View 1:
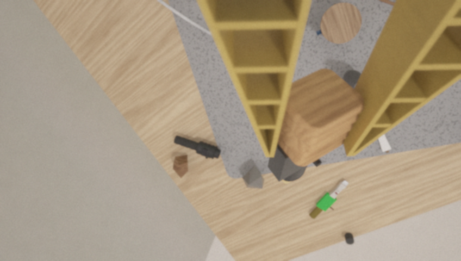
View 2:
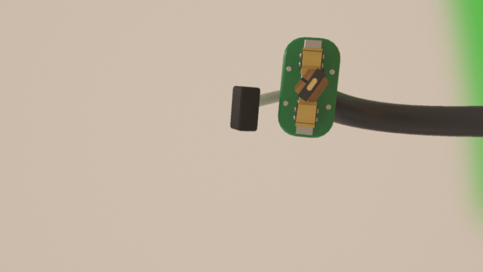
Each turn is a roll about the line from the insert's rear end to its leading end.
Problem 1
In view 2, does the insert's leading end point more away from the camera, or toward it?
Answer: Toward

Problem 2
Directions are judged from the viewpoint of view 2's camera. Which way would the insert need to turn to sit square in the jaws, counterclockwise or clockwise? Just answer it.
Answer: Counterclockwise
